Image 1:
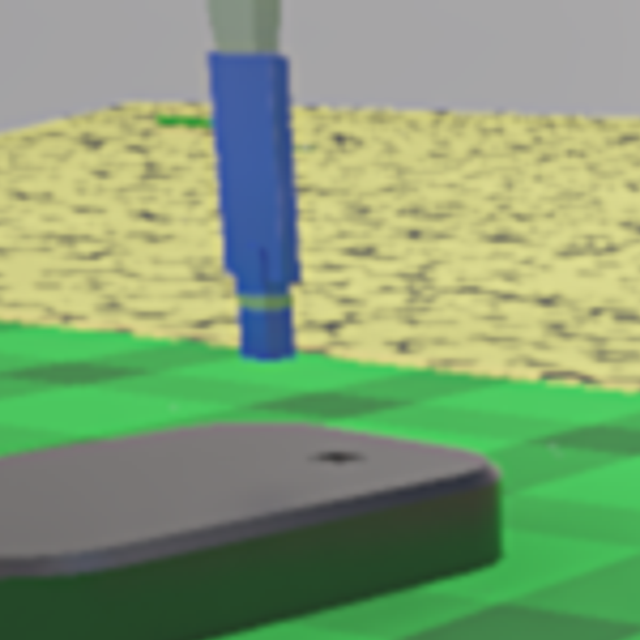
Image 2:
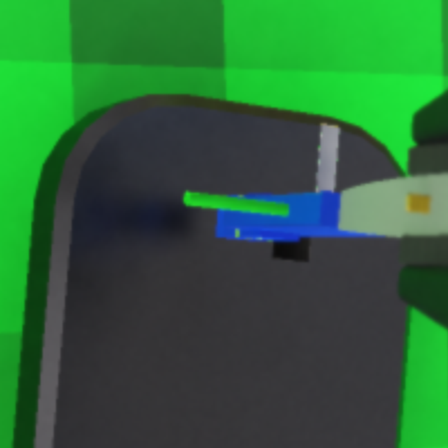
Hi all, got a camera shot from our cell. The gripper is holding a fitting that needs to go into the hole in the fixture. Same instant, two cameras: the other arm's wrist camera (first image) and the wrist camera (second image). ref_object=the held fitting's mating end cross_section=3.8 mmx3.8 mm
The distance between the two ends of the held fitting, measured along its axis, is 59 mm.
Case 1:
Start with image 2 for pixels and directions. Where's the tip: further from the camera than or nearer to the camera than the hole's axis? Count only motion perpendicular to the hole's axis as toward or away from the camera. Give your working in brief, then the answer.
Image 2: tip at (235, 218), hole at (292, 240)
Image 1: tip at (268, 359), hole at (338, 457)
Let g be the gap along the axis, d the offset away from image 2's camera, and s the offset downward in image 2
s ≈ -2.1 mm
In image 2 it looks -5.3 mm out along the axis: 0.41 g + 0.91 d + 0.02 s = -5.3
In image 1 it looks 9.2 mm out along the axis: 0.98 g - 0.11 d - 0.14 s = 9.2
Solving: g = 8.0 mm, d = -9.4 mm
Answer: nearer
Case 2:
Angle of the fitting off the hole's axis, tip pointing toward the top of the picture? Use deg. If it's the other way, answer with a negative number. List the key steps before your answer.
Tip at (235, 218)
30 mm back along its center line: (383, 213)
If it were straight, that would be at (387, 215)
The difference has a component of 2.2 px toward the top of the picture
At about 13.23 px/mm, that's 2.2 / 13.23 = 0.2 mm
Its tail end leans asin(0.2 / 30) = 0° that way
Answer: 0
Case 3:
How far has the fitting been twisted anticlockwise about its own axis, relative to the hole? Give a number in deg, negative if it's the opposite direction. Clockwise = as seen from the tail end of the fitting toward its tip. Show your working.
Across its tip, its midline runs from (234, 238) to (237, 198)
Matched to the hole, that would run from (234, 238) to (237, 198)
So it's rolled about 0°
Answer: 0
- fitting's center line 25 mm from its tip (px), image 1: (249, 82)
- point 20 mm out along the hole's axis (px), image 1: (325, 238)
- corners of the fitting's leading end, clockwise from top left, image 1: (240, 359), (269, 355), (297, 359), (268, 363)
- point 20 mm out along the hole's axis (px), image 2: (385, 241)
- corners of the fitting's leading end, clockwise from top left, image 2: (218, 196), (256, 200), (252, 240), (214, 236)
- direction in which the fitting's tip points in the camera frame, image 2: [-0.51, -0.03, 0.86]
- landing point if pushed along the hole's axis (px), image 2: (204, 219)
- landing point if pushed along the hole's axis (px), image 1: (274, 443)
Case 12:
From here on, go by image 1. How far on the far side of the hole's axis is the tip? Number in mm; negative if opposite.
+7.6
